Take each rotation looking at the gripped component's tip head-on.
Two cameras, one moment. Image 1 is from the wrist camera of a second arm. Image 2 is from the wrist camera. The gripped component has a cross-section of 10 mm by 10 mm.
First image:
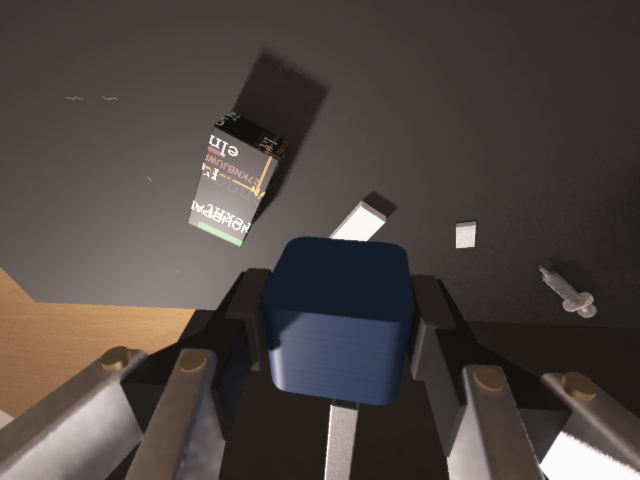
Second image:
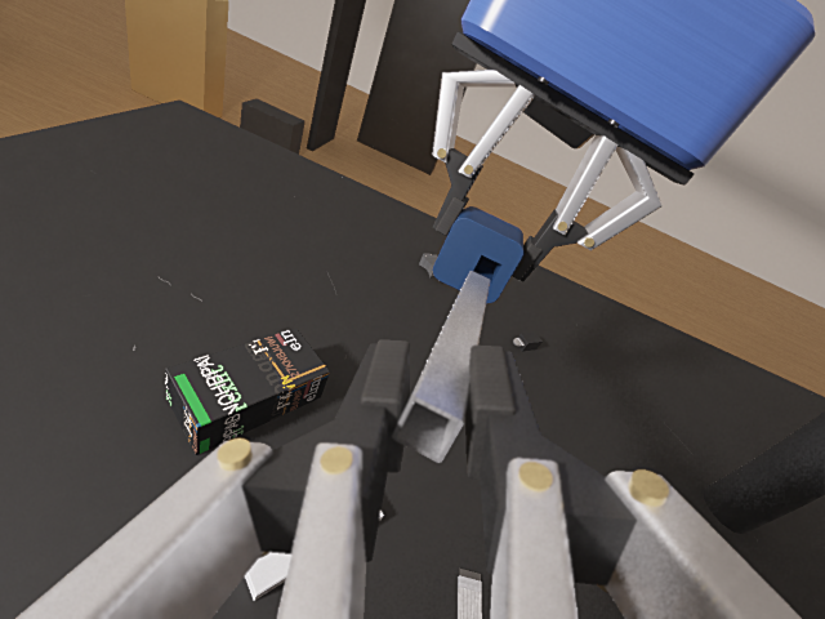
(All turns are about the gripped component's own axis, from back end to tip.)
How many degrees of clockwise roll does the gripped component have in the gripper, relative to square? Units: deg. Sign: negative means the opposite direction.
-22
